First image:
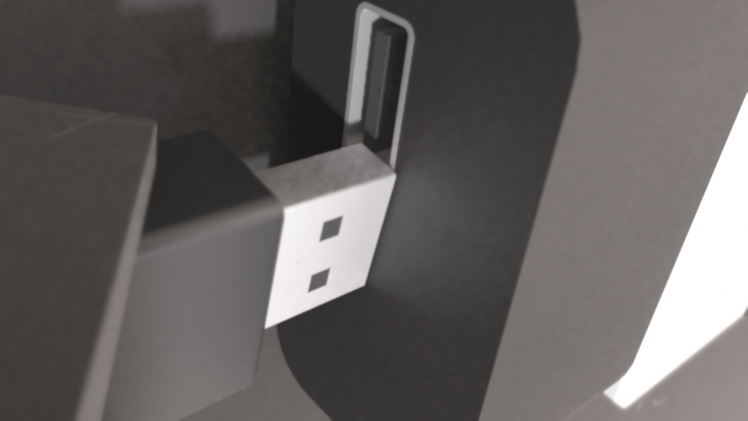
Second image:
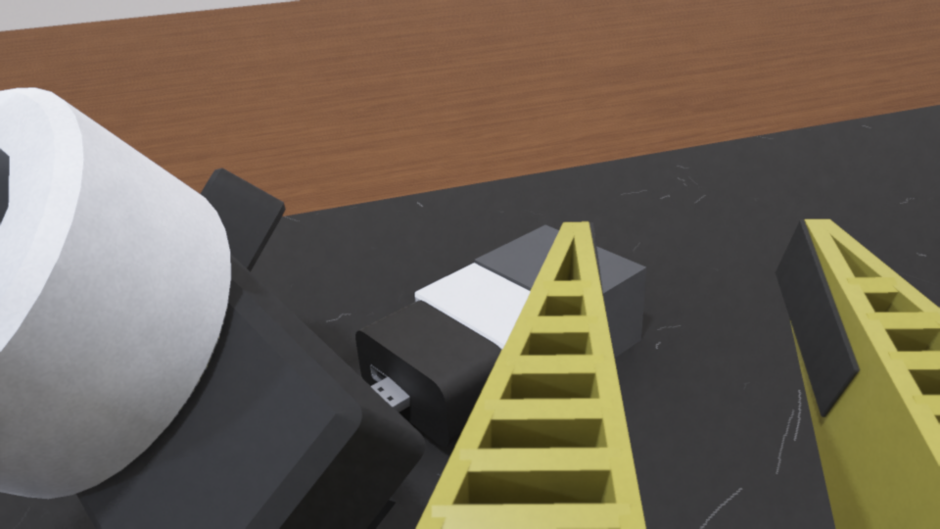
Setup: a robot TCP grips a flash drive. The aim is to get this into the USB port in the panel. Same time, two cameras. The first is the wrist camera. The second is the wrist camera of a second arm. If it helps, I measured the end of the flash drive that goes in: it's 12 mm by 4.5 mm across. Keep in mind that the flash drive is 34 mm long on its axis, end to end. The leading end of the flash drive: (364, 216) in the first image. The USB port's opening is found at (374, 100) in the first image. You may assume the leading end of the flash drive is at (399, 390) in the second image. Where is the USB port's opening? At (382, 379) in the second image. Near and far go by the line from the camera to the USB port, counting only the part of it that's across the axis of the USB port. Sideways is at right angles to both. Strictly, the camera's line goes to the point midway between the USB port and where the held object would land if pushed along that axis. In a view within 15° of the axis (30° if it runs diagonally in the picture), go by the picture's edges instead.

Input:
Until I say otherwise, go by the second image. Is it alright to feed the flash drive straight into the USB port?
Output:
No. Twist the flash drive 8° counterclockwise, as seen from its tail end. Move the flash drive 6 mm toward the top of the picture and 8 mm to the far side. Then guide it straight in.
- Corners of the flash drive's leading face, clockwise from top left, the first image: (362, 140), (399, 173), (366, 286), (334, 253)
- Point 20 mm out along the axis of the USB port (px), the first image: (116, 163)
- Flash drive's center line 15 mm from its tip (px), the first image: (198, 276)
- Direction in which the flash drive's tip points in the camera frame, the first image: [0.75, -0.27, 0.60]
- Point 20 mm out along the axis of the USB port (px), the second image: (333, 406)
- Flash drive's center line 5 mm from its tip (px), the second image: (387, 397)
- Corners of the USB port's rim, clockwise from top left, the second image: (371, 365), (392, 381), (394, 393), (372, 377)
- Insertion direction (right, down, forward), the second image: [0.74, -0.36, 0.57]
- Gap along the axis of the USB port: 0 mm
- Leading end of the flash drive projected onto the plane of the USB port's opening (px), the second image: (399, 390)
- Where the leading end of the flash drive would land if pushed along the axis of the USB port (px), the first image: (365, 215)

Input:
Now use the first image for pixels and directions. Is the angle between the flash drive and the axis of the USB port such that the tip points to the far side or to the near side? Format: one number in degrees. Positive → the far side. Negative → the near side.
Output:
0

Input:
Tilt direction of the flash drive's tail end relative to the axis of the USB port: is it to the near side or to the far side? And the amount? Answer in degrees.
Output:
0°
